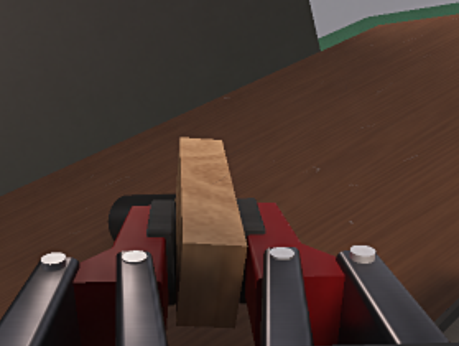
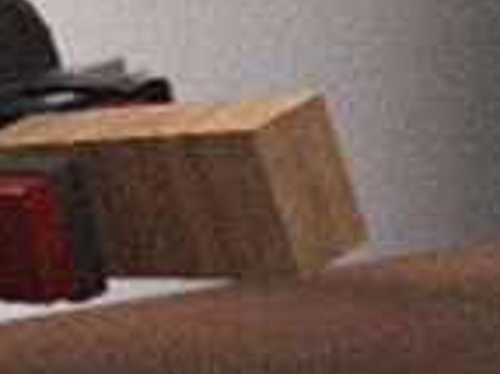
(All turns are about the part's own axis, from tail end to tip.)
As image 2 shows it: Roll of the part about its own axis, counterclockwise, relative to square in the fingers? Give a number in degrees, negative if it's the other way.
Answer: 6

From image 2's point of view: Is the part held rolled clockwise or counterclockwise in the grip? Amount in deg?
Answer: 6 degrees counterclockwise

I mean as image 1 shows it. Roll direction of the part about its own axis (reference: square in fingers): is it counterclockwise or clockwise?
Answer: Clockwise

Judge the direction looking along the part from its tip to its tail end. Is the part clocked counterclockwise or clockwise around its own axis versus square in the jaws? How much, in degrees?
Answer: 6 degrees counterclockwise
